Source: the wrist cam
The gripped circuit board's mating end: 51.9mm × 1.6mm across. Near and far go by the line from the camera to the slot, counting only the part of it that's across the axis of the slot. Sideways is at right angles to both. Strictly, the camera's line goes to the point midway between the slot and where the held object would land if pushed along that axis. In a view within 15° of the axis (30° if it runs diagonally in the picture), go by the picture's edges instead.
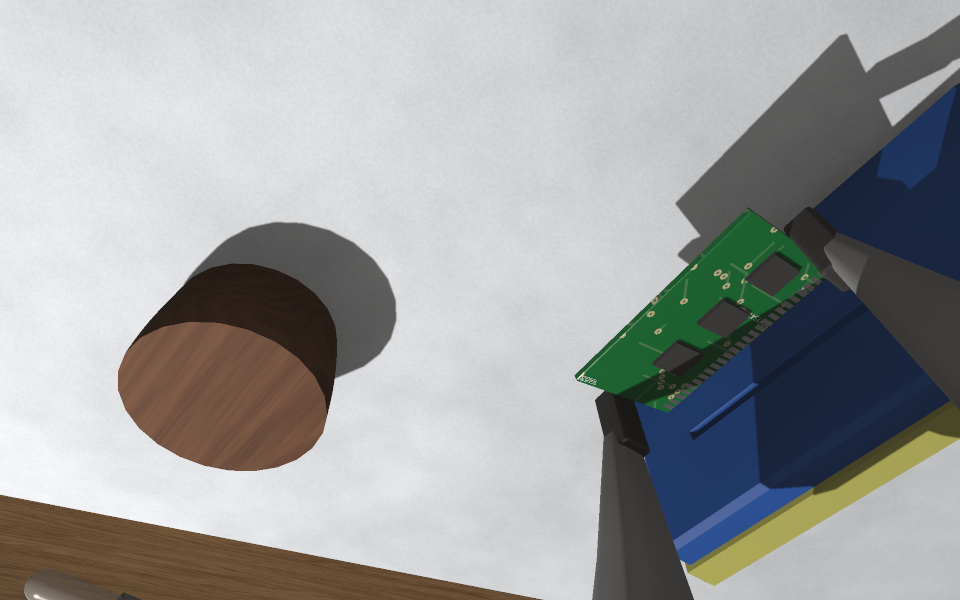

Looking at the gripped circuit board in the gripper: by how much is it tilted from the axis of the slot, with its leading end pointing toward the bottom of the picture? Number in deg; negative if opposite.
-5
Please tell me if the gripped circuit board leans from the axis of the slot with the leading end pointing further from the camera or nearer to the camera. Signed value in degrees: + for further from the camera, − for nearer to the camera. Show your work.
If it were straight, the gripped circuit board would be seen about 50° from end-on
It's seen about 35° from end-on
Its tail end leans 50 - 35 = 15° nearer to the camera, so its leading end points further from the camera
So: 15
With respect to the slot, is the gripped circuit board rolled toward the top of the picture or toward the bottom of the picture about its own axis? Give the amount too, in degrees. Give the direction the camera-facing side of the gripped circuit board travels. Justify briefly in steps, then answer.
Across its leading end, its midline runs from [668, 409] to [830, 271]
Matched to the slot, that would run from [667, 406] to [833, 273]
So it's rolled about 2° toward the top of the picture
So: up, 2°
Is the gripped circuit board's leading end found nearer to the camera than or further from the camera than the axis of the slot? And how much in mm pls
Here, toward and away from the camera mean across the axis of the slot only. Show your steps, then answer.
Leading end at [744, 344], slot at [774, 373]
Gap along the axis ≈ 8.8 mm
Pushed straight in, it lands at [767, 361]
Its miss has a component of 12.5 px further from the camera
Scale that way ≈ 3.02 px/mm
Offset = 12.5 / 3.02 = 4.1 mm
So: further, 4.1 mm
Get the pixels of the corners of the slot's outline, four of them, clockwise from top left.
[690, 431], [867, 297], [873, 304], [693, 439]
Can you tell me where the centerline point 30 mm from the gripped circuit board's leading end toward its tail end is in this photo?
[668, 306]
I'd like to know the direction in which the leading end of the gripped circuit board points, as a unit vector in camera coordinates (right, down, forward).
[0.77, 0.30, 0.56]
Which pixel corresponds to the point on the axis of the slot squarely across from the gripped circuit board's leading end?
[750, 356]
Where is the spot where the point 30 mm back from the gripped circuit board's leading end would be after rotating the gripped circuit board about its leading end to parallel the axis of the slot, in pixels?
[655, 282]
